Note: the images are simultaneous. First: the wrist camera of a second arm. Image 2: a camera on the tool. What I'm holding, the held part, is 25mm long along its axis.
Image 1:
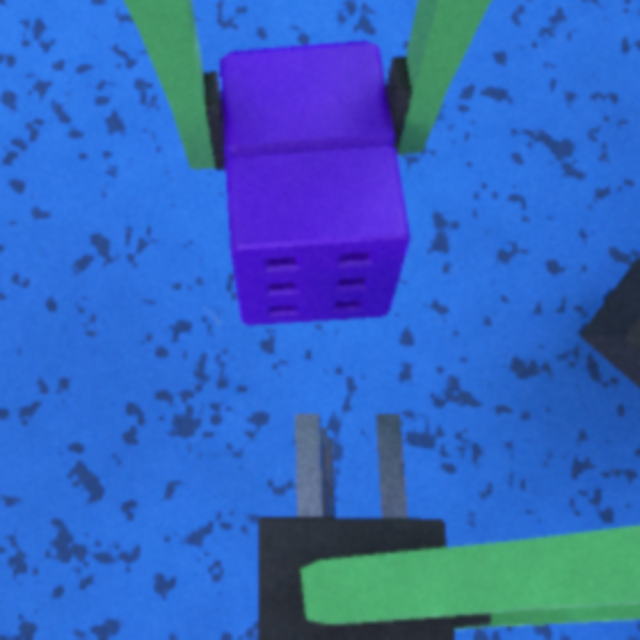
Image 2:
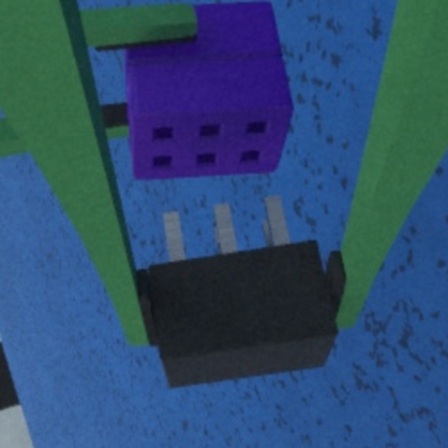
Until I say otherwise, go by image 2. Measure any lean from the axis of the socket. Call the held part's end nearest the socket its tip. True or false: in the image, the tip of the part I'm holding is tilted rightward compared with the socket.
False

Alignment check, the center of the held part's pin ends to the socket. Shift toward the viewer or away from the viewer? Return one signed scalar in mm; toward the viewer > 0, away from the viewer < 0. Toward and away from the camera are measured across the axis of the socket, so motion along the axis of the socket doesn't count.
-2

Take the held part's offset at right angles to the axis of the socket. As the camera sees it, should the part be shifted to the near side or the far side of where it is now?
the far side

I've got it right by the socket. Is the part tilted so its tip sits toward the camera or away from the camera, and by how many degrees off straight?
Tip toward the camera, 4.3°

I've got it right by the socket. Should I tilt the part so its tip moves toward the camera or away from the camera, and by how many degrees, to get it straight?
Tip away from the camera, 4.3°

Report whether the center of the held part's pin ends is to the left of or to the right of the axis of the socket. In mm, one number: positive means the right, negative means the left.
0

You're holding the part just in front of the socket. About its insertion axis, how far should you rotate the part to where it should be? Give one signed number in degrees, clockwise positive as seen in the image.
+6.7°

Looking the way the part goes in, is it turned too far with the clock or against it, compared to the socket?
Against it
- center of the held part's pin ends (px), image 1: (352, 428)
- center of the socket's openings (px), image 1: (317, 286)
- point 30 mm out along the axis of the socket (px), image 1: (348, 570)
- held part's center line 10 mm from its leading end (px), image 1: (357, 529)
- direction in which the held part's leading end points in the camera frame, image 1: [0.03, -0.89, 0.45]
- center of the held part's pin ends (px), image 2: (221, 219)
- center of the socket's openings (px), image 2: (209, 146)
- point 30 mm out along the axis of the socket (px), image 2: (230, 301)
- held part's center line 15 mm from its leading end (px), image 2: (236, 304)
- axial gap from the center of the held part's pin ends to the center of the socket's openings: 16 mm
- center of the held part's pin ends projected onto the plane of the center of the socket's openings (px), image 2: (210, 139)
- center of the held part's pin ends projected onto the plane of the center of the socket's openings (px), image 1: (335, 285)
